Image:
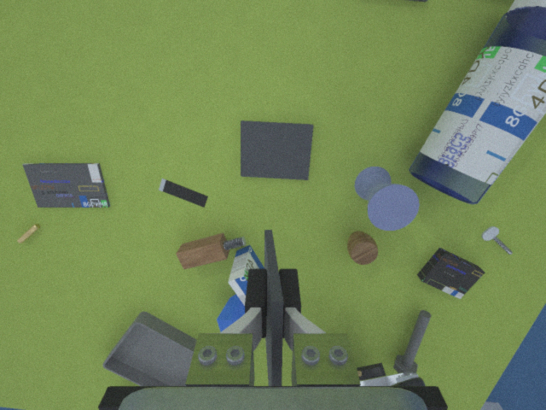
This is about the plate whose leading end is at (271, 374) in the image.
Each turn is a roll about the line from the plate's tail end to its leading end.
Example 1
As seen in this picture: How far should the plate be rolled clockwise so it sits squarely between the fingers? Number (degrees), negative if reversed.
4.3
